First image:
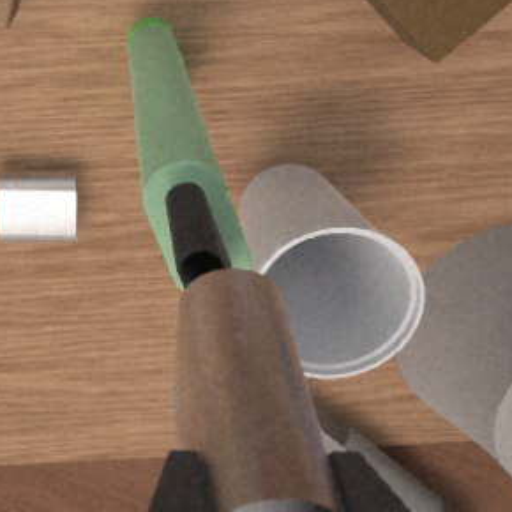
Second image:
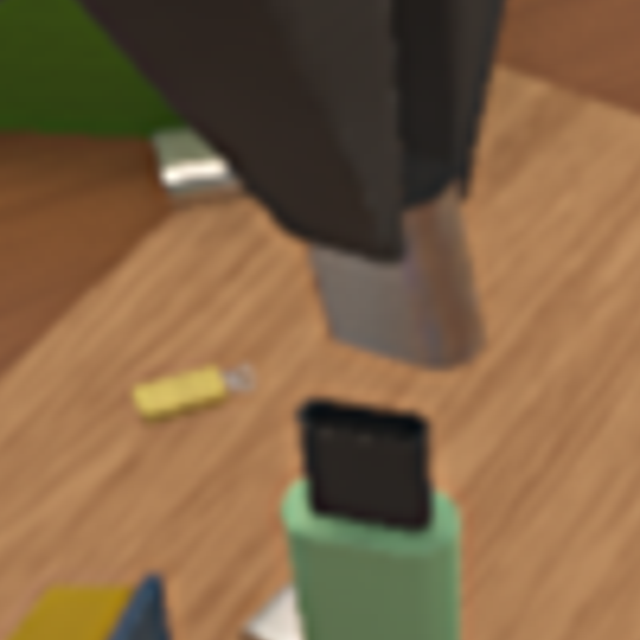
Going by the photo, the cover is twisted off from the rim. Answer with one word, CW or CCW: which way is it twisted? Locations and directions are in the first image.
CW
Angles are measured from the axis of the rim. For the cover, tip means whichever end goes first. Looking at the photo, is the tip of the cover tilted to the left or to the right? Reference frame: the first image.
To the right.
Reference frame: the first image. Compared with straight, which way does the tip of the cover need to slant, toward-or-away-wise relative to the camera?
Away from the camera
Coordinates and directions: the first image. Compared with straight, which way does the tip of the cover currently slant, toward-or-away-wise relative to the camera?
Toward the camera
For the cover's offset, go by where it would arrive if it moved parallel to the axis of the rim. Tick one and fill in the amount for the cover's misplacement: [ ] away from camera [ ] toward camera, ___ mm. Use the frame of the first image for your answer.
Toward camera, 6.7 mm
